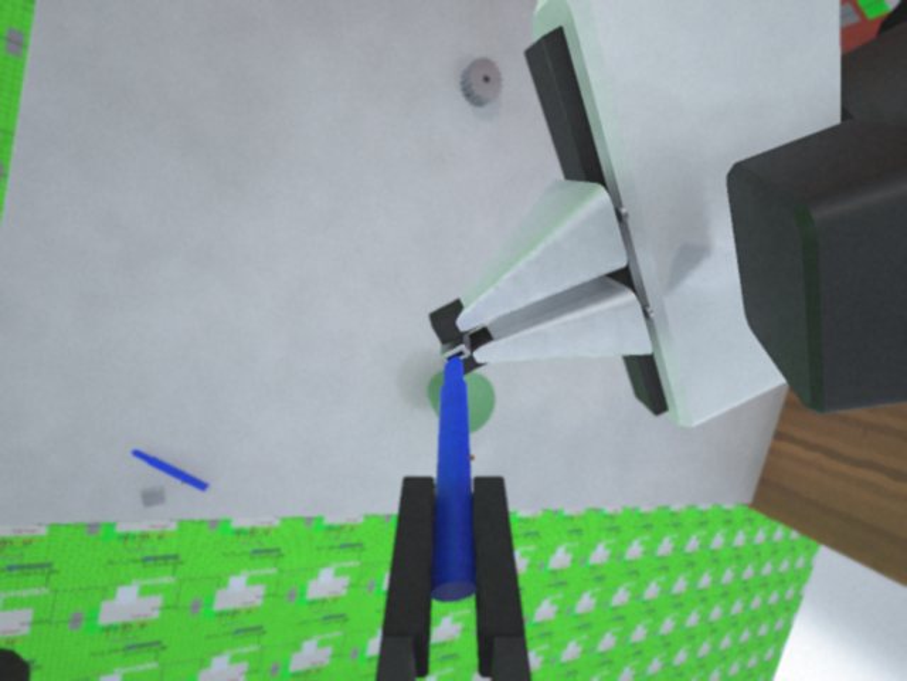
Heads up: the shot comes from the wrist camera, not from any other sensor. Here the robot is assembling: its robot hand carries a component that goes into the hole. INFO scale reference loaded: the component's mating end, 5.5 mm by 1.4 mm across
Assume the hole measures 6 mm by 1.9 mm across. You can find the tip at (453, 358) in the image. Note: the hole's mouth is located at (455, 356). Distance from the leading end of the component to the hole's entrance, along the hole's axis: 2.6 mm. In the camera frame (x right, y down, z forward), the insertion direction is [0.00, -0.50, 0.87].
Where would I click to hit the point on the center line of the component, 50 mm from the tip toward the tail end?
(453, 493)
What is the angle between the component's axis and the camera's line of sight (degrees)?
33°
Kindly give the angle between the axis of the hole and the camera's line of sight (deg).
32°
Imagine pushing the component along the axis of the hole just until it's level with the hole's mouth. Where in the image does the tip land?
(453, 353)
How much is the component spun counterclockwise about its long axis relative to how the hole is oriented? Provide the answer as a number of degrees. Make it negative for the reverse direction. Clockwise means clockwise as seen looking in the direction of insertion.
-3
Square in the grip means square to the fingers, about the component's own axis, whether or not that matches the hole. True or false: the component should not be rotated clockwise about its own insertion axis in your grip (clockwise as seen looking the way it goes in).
False
